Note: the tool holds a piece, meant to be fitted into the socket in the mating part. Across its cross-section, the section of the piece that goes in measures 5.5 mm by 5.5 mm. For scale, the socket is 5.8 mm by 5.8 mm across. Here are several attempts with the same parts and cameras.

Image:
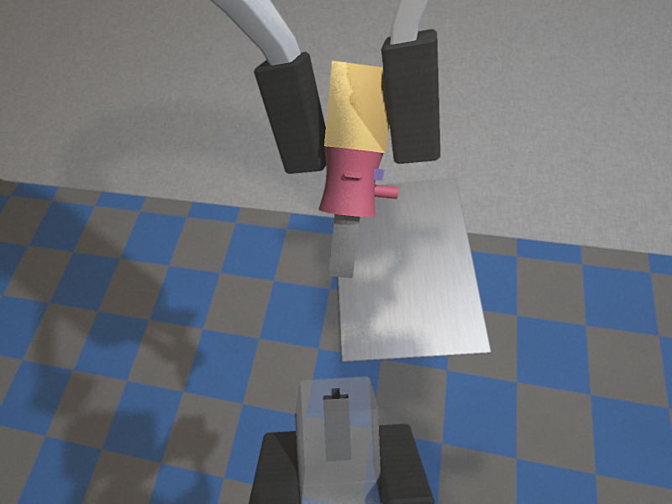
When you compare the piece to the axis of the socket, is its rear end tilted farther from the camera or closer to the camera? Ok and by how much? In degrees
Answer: Closer, 11°

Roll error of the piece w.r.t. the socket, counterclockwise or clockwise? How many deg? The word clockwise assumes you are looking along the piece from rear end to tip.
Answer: Counterclockwise, 1°

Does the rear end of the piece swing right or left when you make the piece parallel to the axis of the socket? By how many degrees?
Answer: Left, 8°

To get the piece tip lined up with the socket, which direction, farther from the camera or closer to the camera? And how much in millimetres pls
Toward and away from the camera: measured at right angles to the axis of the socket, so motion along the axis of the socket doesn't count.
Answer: 0.0 mm
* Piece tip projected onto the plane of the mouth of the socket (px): (345, 392)

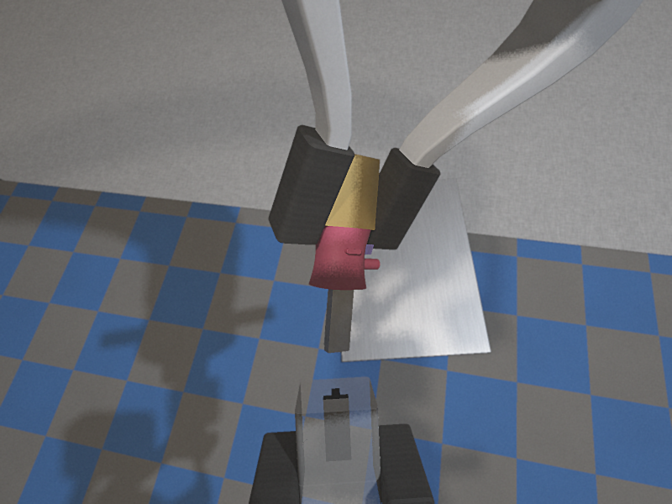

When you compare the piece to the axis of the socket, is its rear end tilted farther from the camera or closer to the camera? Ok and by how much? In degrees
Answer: Farther, 1°

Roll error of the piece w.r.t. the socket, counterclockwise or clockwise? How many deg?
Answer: Counterclockwise, 29°

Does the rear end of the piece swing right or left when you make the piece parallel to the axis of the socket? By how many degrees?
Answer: Left, 7°

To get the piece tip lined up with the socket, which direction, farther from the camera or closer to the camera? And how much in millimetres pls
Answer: Farther, 1.6 mm
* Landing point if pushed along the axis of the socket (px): (335, 396)

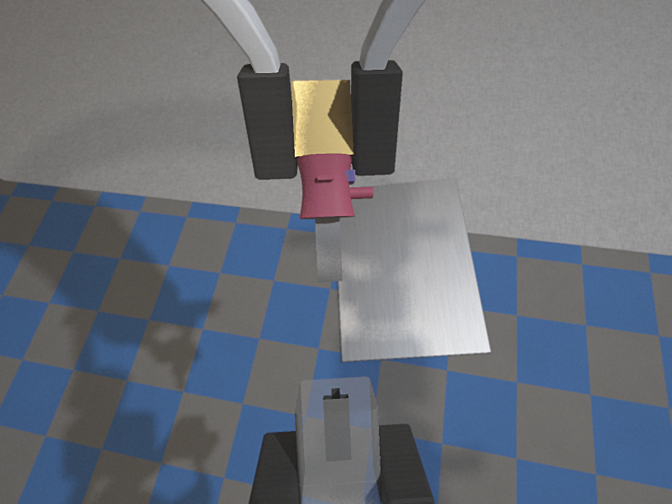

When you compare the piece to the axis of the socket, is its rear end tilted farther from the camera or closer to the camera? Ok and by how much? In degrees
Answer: 0°

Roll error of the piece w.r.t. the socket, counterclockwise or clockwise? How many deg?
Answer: 0°

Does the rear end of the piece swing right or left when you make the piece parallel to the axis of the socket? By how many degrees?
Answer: 0°

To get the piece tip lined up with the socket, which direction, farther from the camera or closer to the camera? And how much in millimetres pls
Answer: 0.0 mm
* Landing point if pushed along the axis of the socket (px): (335, 393)

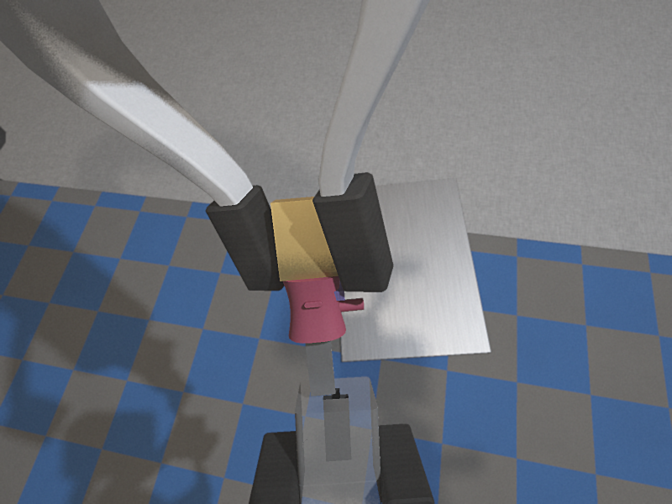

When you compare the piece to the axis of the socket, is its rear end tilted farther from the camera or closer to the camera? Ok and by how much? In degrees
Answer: Closer, 10°

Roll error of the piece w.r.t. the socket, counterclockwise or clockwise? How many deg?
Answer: 0°

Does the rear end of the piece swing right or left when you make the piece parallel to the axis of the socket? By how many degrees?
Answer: Right, 3°

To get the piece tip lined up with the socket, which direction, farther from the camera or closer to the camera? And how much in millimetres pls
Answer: Farther, 1.2 mm
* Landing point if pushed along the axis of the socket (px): (323, 396)

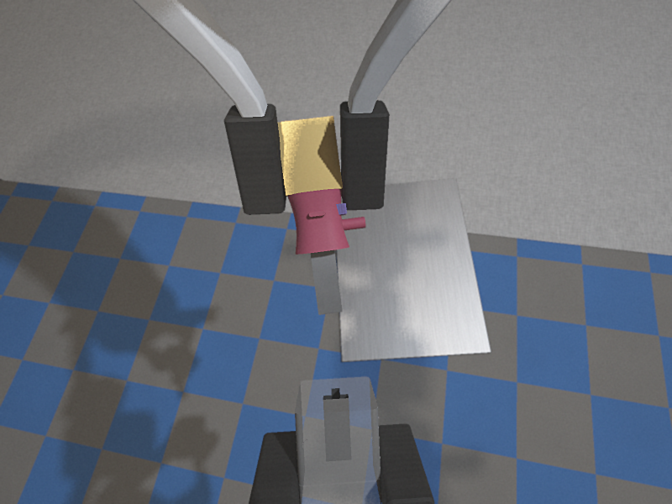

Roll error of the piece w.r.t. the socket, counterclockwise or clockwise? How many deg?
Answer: 0°

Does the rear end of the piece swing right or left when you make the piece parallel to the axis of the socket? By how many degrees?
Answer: Right, 5°

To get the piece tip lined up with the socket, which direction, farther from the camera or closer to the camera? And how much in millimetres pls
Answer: Closer, 1.3 mm
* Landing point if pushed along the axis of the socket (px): (334, 391)

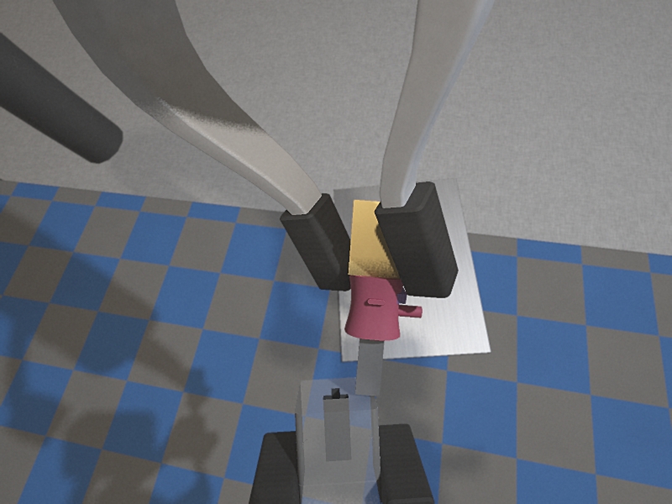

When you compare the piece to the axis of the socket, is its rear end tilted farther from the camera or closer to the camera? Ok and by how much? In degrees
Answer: Closer, 5°

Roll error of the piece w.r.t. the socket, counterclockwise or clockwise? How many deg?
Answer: Clockwise, 5°

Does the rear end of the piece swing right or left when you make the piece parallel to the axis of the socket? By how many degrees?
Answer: Left, 7°

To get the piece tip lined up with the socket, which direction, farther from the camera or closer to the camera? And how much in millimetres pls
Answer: Farther, 0.3 mm
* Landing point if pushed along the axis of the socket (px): (367, 392)

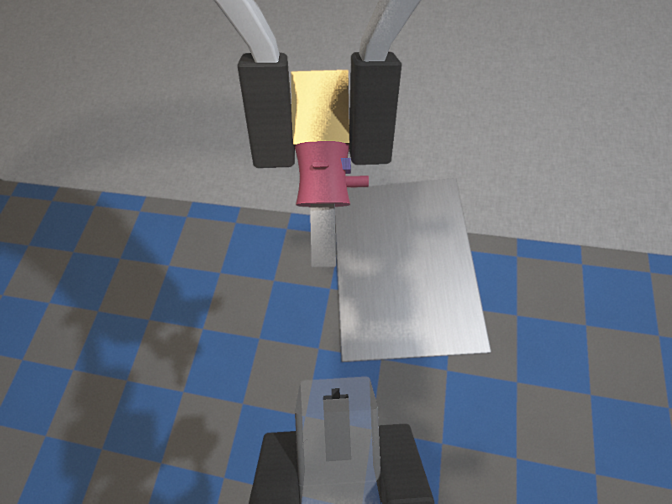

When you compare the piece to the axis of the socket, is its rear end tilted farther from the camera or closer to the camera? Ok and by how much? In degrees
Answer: Farther, 1°

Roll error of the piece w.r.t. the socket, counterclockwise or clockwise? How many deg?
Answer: Clockwise, 4°

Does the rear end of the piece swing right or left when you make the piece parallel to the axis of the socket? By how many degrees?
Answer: Left, 2°

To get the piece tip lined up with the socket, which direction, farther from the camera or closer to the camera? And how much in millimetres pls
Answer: Closer, 1.7 mm
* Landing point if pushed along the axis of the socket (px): (330, 390)

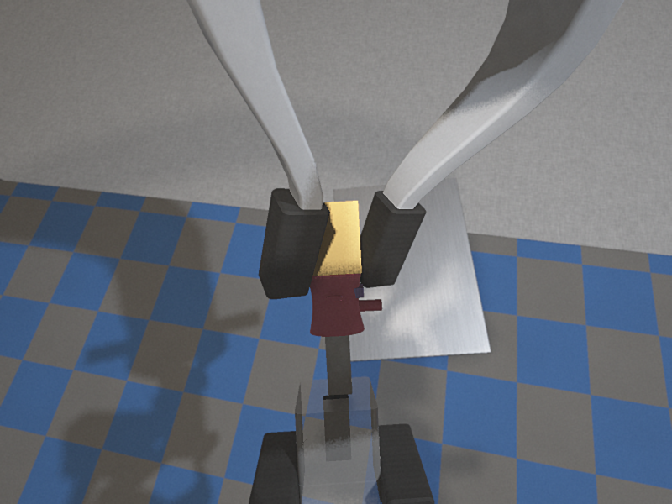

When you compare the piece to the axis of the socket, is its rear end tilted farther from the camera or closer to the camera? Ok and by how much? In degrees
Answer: 0°

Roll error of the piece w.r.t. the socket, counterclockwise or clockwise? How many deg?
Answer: Clockwise, 4°

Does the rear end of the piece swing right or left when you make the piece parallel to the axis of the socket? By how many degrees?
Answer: Right, 1°

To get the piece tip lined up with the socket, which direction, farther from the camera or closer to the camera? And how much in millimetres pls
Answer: Closer, 0.2 mm
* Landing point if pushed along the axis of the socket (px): (340, 392)
